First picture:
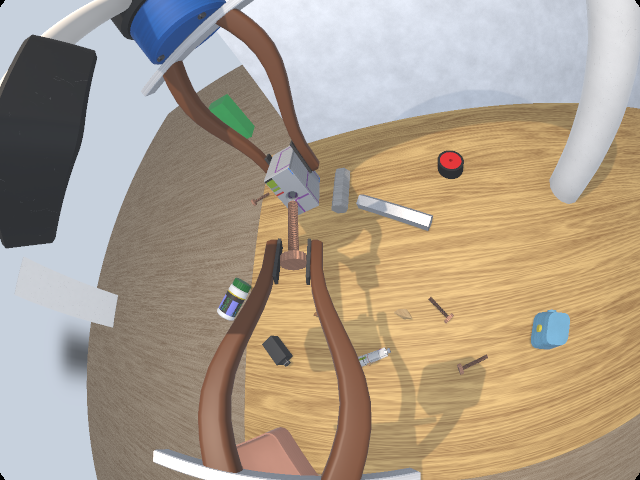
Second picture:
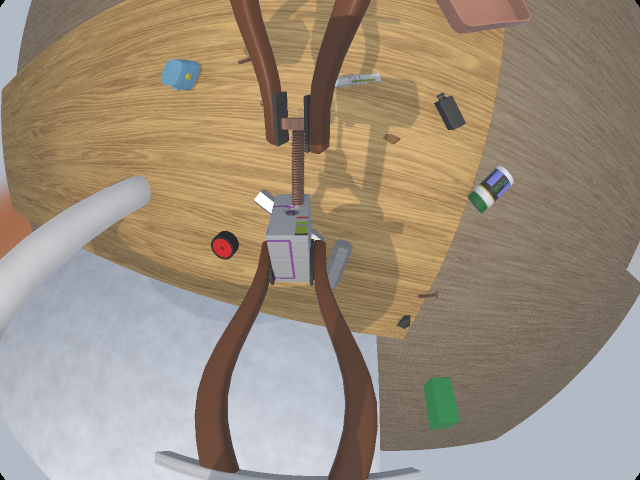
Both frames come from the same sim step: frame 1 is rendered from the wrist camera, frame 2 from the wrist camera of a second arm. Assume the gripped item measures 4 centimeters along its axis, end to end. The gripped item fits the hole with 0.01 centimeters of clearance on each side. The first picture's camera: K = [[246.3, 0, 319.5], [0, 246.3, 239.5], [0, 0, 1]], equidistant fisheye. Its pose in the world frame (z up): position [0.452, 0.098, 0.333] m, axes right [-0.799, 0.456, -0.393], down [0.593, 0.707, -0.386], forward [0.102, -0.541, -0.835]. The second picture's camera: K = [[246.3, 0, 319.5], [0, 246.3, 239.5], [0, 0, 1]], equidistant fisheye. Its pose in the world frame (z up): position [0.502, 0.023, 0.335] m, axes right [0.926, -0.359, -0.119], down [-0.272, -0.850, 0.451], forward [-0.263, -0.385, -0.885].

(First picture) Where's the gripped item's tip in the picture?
[292, 203]

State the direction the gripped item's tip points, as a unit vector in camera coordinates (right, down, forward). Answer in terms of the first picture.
[-0.07, -0.86, 0.51]

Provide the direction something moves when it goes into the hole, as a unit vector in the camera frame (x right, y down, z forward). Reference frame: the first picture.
[0.02, -0.73, 0.68]

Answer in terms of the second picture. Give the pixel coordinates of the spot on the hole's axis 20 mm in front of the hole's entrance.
[289, 171]

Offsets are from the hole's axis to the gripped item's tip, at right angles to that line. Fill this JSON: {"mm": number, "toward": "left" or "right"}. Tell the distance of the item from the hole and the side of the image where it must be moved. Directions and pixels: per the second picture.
{"mm": 2.8, "toward": "left"}

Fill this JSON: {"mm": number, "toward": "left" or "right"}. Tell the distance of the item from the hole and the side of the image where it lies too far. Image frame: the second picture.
{"mm": 2.8, "toward": "right"}

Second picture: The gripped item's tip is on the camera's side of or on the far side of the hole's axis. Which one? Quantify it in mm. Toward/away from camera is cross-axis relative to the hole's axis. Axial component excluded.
3.5 mm to the far side

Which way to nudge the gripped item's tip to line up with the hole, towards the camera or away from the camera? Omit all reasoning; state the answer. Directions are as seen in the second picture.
towards

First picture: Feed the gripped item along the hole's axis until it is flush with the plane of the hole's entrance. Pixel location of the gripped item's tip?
[293, 202]

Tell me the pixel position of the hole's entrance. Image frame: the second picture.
[292, 210]

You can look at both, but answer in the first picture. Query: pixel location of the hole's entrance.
[292, 196]

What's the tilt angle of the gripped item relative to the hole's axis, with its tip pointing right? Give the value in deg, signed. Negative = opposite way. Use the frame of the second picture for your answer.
-3.6

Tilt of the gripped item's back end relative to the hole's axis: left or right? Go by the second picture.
right

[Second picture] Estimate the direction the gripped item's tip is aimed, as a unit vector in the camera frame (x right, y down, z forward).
[-0.04, 0.86, 0.51]

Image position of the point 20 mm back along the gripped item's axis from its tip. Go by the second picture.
[297, 162]

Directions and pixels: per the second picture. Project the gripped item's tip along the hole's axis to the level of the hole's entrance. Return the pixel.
[297, 205]

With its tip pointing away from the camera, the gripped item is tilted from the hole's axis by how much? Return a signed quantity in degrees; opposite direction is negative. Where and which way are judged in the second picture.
-12.7

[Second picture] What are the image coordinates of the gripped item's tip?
[297, 203]

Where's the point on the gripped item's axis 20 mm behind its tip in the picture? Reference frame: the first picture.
[293, 231]

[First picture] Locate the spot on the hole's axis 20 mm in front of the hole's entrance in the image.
[288, 219]

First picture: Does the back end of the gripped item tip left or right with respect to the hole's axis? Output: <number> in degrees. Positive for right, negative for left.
+7.2

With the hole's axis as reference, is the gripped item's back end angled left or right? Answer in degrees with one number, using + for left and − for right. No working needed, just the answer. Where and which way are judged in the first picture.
-7.2

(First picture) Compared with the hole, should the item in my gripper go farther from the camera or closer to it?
It should go closer to the camera.

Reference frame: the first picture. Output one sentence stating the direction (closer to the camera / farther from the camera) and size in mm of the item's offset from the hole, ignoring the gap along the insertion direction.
The item is 4.4 mm farther from the camera.
